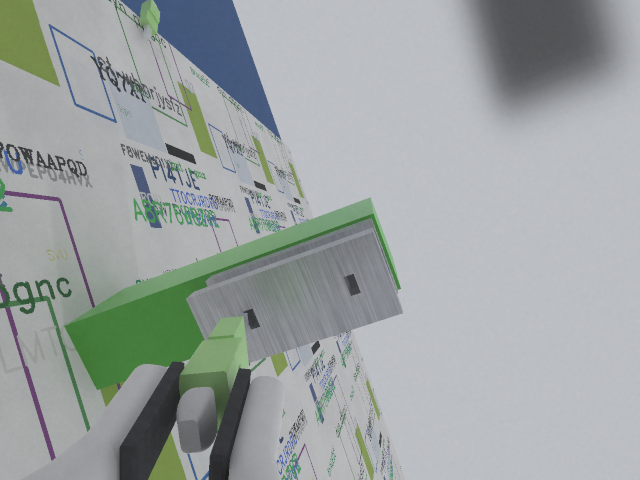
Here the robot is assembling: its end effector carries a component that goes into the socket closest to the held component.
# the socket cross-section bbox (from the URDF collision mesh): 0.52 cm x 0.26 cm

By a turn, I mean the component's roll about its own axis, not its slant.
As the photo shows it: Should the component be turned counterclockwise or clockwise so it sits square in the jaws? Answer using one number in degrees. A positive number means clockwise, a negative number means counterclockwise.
11
